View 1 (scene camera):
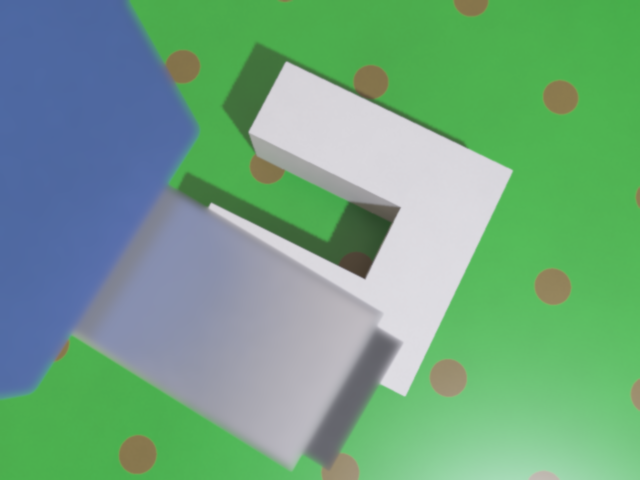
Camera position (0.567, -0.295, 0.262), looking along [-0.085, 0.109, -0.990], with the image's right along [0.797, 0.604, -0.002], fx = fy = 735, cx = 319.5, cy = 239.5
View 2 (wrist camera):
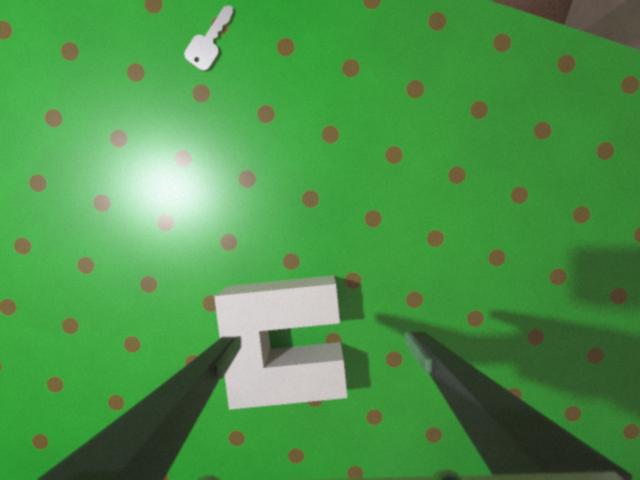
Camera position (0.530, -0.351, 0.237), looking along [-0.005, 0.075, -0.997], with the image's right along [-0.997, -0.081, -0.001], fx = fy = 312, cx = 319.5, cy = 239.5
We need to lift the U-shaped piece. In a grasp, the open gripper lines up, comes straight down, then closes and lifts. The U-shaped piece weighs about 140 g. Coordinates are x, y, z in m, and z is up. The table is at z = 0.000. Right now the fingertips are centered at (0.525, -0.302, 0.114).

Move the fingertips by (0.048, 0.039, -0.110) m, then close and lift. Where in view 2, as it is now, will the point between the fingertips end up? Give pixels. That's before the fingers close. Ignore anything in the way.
(255, 327)

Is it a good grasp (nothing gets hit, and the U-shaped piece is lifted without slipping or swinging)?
Yes.
